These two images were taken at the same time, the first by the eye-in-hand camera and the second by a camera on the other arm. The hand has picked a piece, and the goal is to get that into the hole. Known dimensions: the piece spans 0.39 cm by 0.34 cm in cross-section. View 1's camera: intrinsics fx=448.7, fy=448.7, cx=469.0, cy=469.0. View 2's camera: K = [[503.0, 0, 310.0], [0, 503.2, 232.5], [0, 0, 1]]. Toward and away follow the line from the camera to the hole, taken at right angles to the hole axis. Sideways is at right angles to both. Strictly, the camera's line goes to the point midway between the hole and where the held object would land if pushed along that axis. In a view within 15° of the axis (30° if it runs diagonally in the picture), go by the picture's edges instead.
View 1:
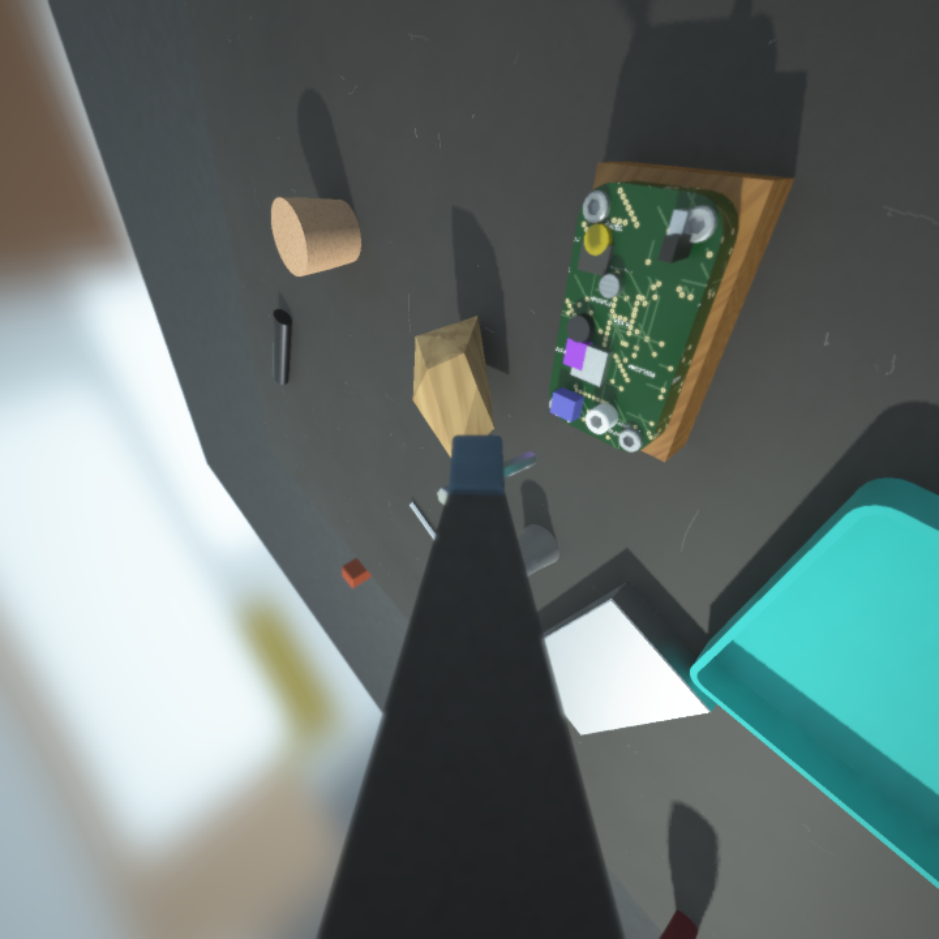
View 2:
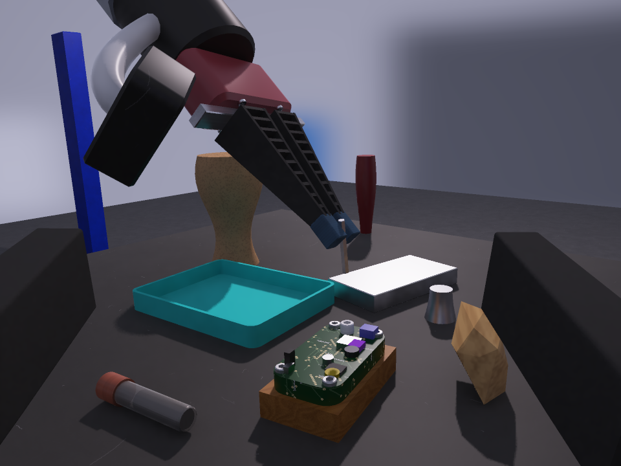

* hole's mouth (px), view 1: (596, 421)
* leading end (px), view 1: (531, 458)
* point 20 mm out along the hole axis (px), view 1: (554, 447)
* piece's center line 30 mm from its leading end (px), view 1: (443, 496)
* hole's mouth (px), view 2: (347, 322)
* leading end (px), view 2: (345, 272)
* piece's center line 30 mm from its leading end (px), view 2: (341, 220)
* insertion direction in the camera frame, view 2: [0.03, 0.97, 0.24]
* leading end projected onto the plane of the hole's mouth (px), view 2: (346, 323)
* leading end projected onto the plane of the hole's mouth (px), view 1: (596, 418)

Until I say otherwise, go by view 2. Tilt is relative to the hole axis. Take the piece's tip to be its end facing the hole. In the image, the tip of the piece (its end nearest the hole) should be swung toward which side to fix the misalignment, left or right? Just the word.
left

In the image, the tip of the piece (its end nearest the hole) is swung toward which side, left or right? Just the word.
right

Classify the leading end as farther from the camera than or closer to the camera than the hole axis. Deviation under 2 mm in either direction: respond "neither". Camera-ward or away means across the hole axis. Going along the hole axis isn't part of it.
neither

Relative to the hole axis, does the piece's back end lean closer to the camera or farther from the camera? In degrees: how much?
closer, 7°

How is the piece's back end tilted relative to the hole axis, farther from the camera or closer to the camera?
closer

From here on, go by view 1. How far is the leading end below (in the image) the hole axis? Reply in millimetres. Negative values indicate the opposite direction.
-1
